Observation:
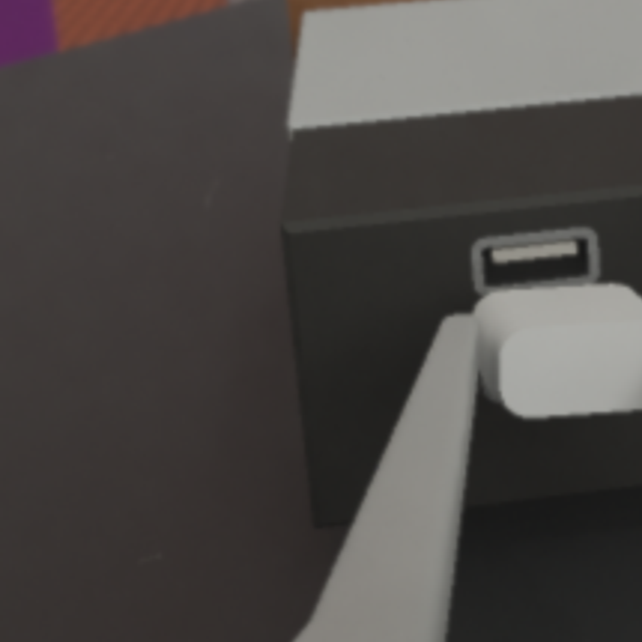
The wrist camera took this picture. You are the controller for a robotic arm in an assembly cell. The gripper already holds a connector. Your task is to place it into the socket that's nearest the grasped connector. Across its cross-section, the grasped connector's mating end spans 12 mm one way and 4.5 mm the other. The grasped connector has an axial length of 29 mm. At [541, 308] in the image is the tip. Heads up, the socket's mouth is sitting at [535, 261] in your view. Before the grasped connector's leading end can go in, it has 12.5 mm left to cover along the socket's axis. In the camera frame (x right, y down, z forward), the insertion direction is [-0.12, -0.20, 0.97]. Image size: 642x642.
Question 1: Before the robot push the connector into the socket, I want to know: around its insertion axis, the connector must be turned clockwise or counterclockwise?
Counterclockwise
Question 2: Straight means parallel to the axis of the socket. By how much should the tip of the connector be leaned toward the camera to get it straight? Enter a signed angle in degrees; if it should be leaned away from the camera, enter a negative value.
11.4°
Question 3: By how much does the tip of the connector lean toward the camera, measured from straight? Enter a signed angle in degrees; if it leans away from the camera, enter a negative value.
-11.4°
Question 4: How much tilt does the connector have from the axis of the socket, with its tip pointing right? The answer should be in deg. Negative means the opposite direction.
-5.3
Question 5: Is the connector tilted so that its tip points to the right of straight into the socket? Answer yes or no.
no
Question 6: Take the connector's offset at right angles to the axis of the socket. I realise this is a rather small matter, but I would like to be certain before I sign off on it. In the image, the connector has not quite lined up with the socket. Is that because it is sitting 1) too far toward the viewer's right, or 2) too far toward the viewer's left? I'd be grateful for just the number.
2
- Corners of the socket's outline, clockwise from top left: [480, 247], [587, 236], [590, 275], [484, 287]
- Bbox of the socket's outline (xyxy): [480, 236, 590, 287]
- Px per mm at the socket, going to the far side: 8.1
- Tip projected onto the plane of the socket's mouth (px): [530, 265]
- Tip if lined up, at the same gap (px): [547, 304]
